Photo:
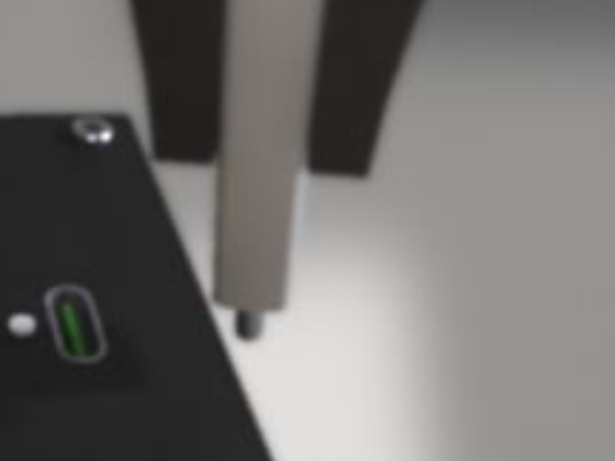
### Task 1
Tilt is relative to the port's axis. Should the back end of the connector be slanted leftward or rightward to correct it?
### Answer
It should be slanted rightward.

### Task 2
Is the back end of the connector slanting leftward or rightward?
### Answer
It slants leftward.

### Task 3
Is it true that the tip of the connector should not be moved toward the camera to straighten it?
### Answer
No

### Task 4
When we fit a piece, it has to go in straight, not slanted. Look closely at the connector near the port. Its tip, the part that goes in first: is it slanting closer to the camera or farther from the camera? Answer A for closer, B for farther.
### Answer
B

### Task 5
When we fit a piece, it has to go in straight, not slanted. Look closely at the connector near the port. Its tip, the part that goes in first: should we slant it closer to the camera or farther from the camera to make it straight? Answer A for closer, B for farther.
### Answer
A

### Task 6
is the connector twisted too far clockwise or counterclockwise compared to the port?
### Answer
clockwise

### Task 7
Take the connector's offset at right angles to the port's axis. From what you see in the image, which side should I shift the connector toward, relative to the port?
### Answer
The left

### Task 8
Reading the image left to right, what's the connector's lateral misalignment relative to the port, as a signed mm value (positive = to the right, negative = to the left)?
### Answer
+13.9 mm
